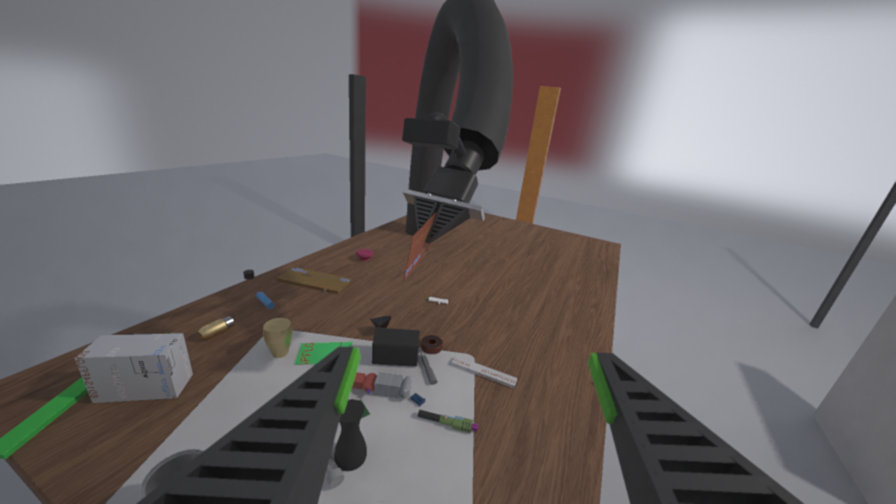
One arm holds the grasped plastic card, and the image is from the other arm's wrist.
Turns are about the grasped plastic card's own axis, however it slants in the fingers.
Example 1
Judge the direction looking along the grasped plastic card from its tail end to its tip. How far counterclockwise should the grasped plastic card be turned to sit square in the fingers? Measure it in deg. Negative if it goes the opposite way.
-9
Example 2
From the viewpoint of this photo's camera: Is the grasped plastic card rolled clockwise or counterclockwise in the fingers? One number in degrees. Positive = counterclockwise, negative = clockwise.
-9
